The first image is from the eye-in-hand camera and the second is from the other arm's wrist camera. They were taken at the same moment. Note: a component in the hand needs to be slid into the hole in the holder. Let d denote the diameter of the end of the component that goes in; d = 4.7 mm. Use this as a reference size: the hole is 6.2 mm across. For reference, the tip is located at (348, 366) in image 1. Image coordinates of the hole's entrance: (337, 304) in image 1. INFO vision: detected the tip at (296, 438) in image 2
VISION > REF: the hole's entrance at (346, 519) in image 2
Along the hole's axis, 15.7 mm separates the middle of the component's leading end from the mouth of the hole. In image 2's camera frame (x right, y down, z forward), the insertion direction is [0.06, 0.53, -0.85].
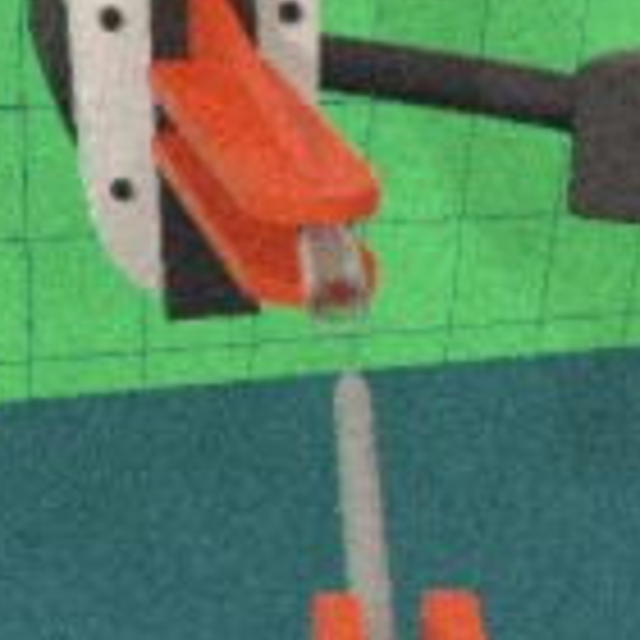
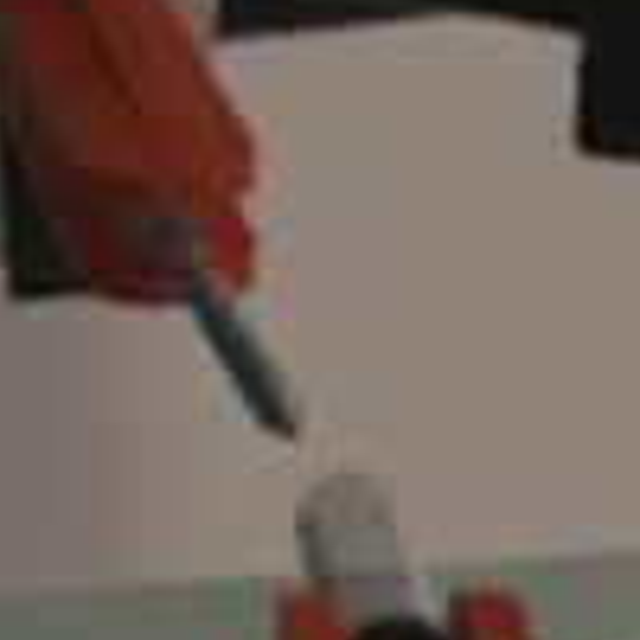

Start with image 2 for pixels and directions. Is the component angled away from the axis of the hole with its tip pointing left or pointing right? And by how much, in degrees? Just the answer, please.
right, 7.5 degrees

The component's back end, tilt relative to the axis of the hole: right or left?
left
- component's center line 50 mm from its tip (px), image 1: (370, 608)
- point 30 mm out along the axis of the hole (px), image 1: (354, 393)
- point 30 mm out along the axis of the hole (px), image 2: (305, 380)
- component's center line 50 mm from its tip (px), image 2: (187, 266)
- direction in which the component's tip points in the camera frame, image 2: [0.19, 0.50, -0.85]
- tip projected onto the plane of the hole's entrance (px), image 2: (317, 516)
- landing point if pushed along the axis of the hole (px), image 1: (340, 321)
